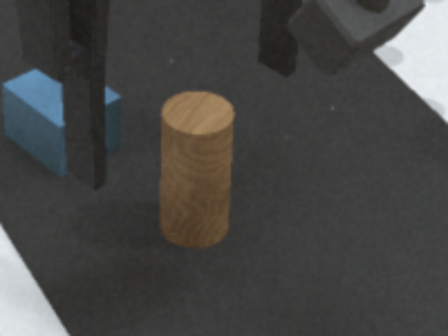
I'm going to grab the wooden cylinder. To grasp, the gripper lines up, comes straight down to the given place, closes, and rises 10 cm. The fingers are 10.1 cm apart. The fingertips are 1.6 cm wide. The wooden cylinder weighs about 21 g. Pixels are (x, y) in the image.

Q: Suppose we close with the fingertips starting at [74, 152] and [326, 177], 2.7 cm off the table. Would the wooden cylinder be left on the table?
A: No.
